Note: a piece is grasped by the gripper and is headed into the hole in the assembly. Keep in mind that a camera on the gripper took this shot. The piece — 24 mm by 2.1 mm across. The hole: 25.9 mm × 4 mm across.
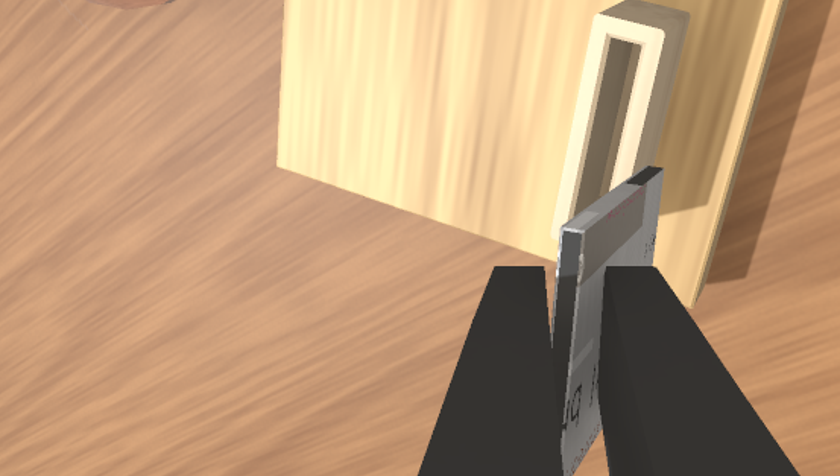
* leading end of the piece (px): (643, 268)
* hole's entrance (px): (603, 141)

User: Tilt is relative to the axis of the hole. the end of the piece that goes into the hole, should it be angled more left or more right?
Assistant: right

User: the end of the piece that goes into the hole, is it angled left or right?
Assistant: left

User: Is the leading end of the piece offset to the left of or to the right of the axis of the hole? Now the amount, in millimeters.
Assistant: 9.5 mm right

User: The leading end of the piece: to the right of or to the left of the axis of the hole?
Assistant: right

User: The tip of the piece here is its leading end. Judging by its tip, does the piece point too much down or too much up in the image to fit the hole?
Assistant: down

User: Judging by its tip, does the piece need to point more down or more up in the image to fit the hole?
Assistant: up
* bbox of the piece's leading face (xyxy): [623, 165, 664, 367]

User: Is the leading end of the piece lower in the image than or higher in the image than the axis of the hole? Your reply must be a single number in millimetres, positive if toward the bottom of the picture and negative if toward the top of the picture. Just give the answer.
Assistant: 10.2

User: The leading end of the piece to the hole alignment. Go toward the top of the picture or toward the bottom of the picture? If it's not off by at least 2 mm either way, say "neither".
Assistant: up
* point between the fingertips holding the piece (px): (571, 328)
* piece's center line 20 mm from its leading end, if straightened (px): (588, 350)
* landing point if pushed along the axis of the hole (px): (671, 227)
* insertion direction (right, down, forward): [0.39, -0.36, 0.85]

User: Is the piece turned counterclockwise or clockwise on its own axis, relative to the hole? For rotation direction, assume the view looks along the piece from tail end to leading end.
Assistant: counterclockwise

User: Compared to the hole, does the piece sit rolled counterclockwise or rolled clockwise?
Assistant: counterclockwise
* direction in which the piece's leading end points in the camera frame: [0.35, -0.22, 0.91]
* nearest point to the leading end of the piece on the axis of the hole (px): (567, 174)
